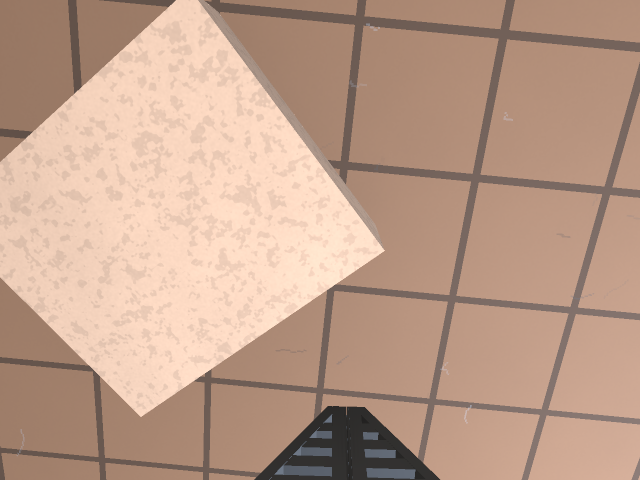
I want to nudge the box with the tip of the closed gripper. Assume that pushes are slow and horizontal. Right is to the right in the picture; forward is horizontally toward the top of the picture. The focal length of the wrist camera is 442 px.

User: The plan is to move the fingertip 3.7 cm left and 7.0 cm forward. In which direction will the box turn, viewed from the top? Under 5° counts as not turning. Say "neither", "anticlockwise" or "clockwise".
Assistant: anticlockwise

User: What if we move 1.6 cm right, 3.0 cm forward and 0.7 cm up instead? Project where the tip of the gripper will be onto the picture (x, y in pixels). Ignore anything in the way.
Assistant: (411, 337)

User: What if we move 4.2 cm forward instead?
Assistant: (348, 283)

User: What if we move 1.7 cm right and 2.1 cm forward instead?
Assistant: (407, 353)
